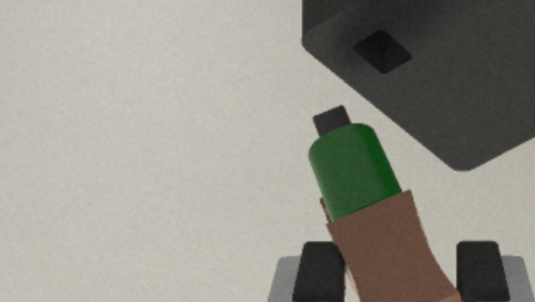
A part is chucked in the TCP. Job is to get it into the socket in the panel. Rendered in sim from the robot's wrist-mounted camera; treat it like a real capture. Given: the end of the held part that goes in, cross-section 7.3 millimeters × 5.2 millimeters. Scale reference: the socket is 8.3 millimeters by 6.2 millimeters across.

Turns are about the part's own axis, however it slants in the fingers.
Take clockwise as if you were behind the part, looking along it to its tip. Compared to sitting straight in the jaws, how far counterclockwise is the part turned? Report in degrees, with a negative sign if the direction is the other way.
13
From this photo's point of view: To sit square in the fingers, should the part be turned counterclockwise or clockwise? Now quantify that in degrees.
Clockwise, 13°
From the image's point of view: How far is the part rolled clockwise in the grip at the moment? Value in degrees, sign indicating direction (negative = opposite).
-13
